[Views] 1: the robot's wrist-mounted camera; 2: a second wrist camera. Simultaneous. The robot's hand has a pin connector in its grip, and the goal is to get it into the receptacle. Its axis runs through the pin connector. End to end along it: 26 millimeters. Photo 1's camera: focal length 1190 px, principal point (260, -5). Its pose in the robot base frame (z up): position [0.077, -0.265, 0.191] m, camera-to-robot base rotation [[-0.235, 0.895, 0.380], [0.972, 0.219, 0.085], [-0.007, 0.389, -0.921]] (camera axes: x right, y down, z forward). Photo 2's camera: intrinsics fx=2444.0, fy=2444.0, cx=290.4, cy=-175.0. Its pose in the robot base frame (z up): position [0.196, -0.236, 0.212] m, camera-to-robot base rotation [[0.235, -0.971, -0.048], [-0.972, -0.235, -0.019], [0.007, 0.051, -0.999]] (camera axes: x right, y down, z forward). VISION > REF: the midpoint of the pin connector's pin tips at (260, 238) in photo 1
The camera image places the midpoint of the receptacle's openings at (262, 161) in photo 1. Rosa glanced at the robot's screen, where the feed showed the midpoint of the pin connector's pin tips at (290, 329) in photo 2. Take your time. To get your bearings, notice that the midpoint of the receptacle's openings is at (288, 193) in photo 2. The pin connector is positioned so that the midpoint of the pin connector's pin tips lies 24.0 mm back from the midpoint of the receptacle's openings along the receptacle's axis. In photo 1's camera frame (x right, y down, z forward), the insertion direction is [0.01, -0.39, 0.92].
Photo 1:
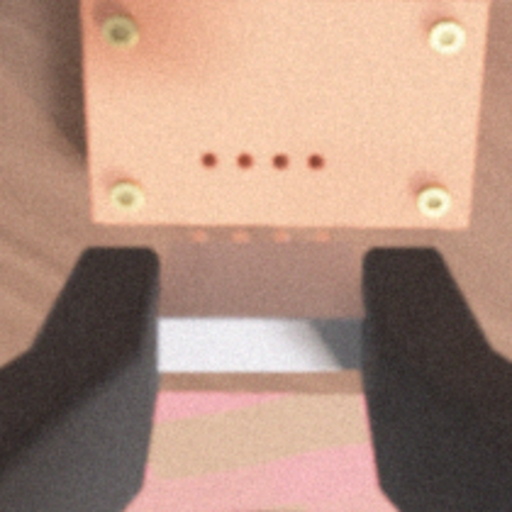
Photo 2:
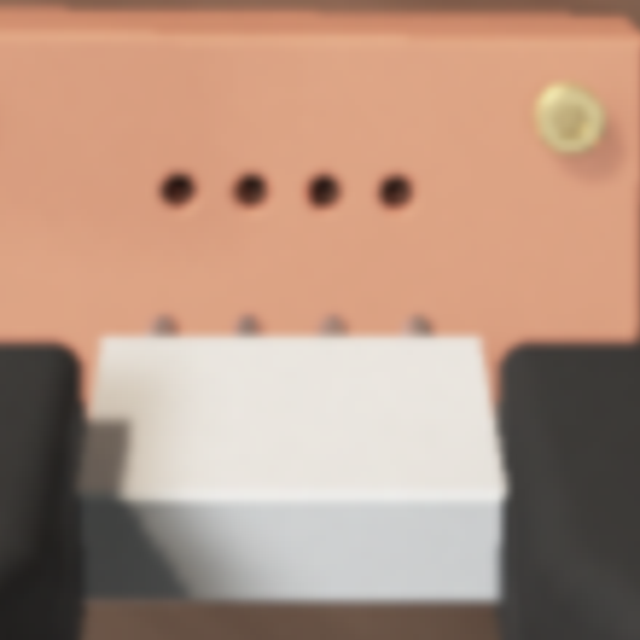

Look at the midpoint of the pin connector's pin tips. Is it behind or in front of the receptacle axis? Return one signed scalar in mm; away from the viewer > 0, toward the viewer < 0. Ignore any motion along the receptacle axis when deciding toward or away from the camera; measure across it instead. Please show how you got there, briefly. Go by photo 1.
Leading end at (260, 238), receptacle at (262, 161)
Gap along the axis ≈ 24.0 mm
Pushed straight in, it lands at (262, 140)
Its miss has a component of 20.7 px toward the viewer
Scale that way ≈ 6.1 px/mm
Offset = 20.7 / 6.1 = 3.4 mm
Final answer: -3.4

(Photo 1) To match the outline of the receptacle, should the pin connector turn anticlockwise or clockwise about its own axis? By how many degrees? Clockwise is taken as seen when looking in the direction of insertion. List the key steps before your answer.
Across its leading end, its midline runs from (192, 238) to (329, 238)
Matched to the receptacle, that would run from (192, 237) to (329, 239)
So it's rolled about 1° anticlockwise
Final answer: Clockwise, 1°

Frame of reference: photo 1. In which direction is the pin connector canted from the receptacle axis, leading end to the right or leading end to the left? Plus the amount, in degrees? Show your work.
Leading end at (260, 238)
20 mm back along its center line: (260, 317)
If it were straight, that would be at (259, 345)
The difference has a component of 0.9 px to the right
At about 9.3 px/mm, that's 0.9 / 9.3 = 0.1 mm
Its back end leans asin(0.1 / 20) = 0° that way
Final answer: 0°

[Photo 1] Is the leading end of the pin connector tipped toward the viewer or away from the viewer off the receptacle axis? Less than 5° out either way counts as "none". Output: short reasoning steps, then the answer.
Leading end at (260, 238)
20 mm back along its center line: (260, 317)
If it were straight, that would be at (259, 345)
The difference has a component of 26.2 px toward the viewer
At about 7.54 px/mm, that's 26.2 / 7.54 = 3.5 mm
Its back end leans asin(3.5 / 20) = 10° that way, so its leading end points away from the viewer
Final answer: Away
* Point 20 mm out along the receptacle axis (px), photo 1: (261, 242)
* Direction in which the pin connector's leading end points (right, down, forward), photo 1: [0.00, -0.22, 0.97]
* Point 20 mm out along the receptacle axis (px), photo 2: (290, 258)
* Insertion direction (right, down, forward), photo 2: [-0.01, -0.05, 1.00]
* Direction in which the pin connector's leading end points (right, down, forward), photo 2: [0.00, -0.22, 0.97]
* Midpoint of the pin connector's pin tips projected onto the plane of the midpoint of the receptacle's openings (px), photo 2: (288, 241)
